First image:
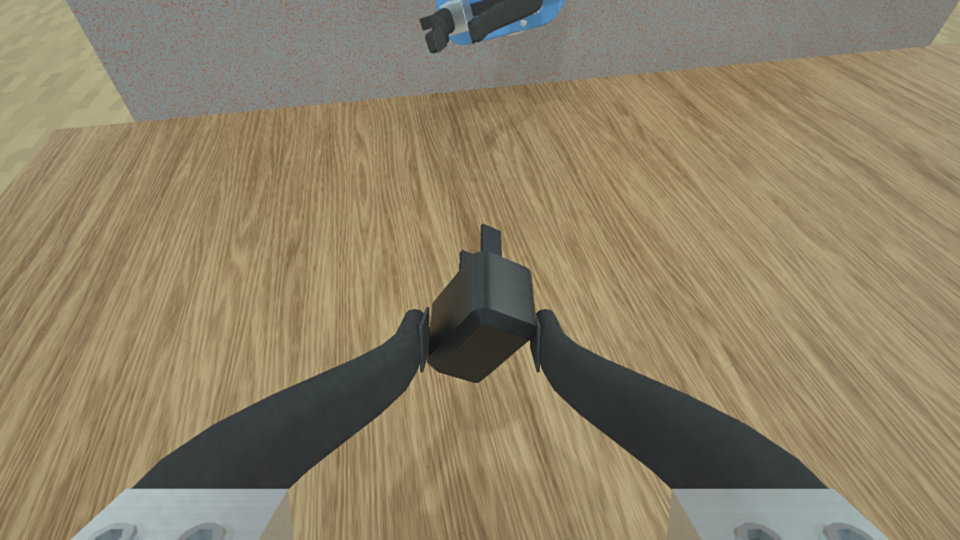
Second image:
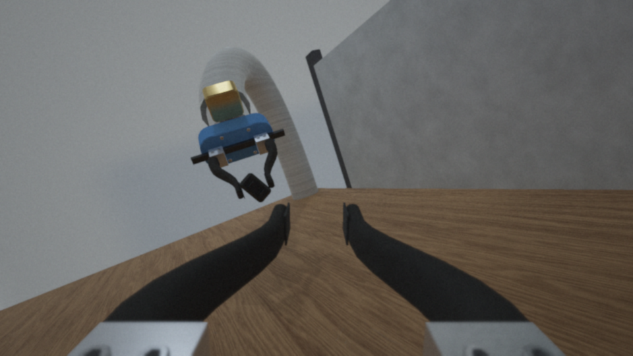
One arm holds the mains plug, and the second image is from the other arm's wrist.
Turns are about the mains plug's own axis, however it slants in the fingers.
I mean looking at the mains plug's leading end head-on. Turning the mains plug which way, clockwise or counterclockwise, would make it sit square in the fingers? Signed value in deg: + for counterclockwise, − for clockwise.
-31

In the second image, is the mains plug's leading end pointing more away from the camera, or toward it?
toward
